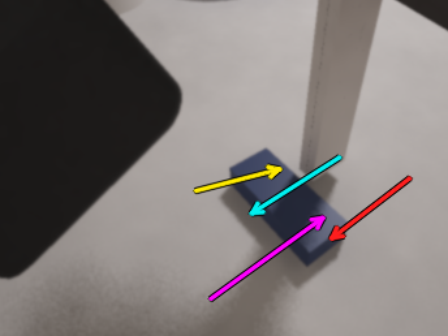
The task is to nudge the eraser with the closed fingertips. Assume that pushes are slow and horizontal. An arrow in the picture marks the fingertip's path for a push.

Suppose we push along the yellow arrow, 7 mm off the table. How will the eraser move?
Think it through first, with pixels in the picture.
The push goes from (195, 190) to (279, 169).
In the picture, it goes mostly right.
The center of mass is at (284, 201).
The push's line passes above the center of mass.
Pushing right, above the center of mass, turns it clockwise.
Answer: It slides, and turns clockwise by about 50° (seen from above).
